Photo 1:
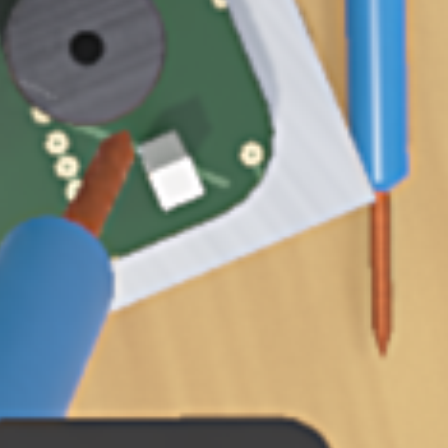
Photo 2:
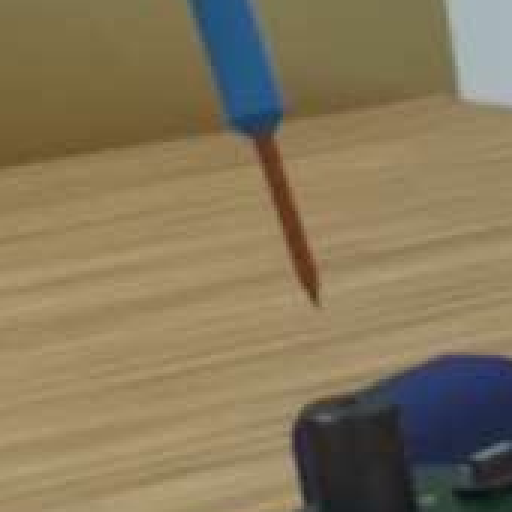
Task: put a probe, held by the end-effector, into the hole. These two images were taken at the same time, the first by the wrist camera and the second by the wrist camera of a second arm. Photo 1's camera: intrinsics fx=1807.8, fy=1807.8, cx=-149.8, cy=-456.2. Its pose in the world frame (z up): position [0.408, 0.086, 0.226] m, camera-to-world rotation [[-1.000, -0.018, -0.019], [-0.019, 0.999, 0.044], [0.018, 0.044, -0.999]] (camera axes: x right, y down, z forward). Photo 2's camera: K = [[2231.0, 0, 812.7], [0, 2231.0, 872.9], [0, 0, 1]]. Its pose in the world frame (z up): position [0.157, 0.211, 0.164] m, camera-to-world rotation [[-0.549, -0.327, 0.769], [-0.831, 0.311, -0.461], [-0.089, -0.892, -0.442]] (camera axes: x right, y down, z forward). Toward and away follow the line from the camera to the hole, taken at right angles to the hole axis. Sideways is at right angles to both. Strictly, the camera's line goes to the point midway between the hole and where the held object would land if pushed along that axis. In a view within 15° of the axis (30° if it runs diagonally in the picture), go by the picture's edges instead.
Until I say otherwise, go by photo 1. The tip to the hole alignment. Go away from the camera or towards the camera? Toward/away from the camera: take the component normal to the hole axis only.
Towards
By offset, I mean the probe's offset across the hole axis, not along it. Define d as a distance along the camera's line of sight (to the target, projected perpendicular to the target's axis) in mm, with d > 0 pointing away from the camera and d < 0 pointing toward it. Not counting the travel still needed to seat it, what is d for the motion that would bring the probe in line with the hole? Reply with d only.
-2.0
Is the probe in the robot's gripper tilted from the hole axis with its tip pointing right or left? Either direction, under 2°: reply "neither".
Right
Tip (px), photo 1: (126, 132)
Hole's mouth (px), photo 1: (86, 48)
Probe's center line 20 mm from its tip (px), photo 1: (55, 275)
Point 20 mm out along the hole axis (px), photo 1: (139, 163)
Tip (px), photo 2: (318, 309)
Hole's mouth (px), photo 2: (348, 402)
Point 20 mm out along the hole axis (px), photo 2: (314, 215)
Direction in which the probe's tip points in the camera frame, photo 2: [0.28, 0.95, 0.16]
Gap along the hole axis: 10.6 mm
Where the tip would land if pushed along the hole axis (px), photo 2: (337, 407)
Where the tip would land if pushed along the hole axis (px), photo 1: (99, 74)
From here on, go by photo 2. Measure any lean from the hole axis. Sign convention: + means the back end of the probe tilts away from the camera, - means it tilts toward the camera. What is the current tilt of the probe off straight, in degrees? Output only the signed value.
+18
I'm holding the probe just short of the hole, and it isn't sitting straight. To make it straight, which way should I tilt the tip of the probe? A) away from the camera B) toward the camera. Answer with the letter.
A
